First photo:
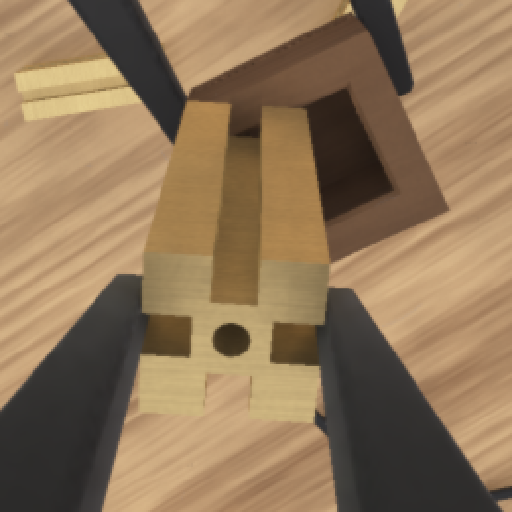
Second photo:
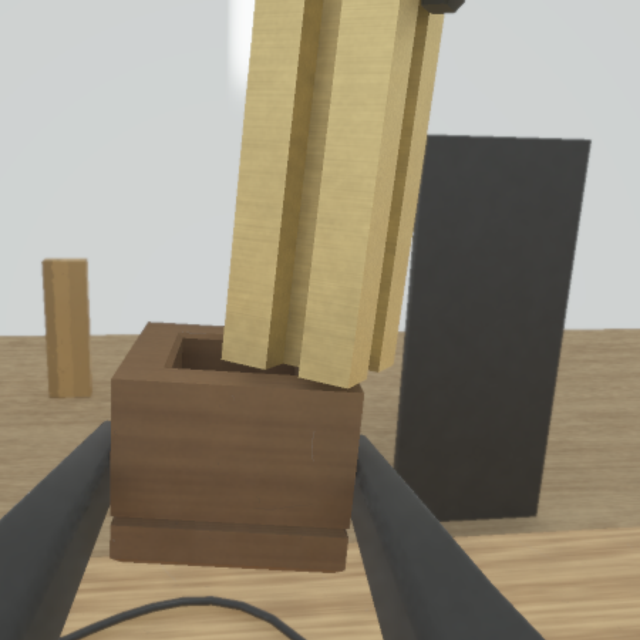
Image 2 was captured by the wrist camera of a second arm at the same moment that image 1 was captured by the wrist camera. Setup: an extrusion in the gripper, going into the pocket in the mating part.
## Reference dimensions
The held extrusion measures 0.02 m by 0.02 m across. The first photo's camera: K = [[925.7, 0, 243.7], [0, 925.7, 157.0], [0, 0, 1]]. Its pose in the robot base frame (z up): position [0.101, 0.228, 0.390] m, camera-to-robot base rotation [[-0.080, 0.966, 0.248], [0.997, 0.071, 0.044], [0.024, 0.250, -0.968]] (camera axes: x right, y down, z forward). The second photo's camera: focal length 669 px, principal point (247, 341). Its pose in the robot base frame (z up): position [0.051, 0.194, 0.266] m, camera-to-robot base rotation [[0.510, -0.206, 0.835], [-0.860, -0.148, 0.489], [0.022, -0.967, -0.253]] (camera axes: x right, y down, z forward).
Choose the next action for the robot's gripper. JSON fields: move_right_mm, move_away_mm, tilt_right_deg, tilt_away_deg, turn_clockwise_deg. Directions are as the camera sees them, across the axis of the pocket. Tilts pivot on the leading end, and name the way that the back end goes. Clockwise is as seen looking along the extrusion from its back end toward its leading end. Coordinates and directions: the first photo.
{"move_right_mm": 12.5, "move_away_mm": 2.4, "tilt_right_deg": 1, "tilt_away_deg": -4, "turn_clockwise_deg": -30}
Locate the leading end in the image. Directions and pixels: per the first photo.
(243, 161)
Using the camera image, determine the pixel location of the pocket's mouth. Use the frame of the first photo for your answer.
(316, 165)
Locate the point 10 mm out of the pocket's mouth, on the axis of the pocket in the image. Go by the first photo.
(320, 182)
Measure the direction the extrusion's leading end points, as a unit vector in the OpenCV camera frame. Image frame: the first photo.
[0.02, -0.33, 0.95]
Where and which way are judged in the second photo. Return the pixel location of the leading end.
(310, 362)
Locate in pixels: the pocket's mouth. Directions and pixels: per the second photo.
(239, 351)
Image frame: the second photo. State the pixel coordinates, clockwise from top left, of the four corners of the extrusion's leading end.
(221, 359), (281, 341), (393, 364), (348, 388)
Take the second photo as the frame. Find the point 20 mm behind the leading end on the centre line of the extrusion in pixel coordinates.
(326, 231)
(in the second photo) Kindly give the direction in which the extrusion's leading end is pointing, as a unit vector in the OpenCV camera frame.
[-0.10, 0.97, 0.20]
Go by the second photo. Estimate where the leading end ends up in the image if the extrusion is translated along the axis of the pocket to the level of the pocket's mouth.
(310, 367)
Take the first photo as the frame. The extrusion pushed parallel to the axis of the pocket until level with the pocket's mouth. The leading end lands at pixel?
(243, 159)
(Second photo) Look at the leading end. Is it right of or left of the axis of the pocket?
Right
